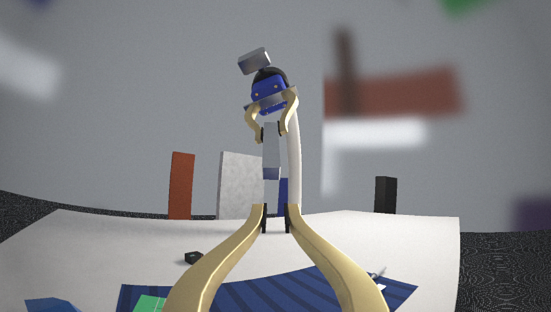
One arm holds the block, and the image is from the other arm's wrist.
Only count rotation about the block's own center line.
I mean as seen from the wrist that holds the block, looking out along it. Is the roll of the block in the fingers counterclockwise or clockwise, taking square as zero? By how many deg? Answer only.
Counterclockwise, 25 degrees
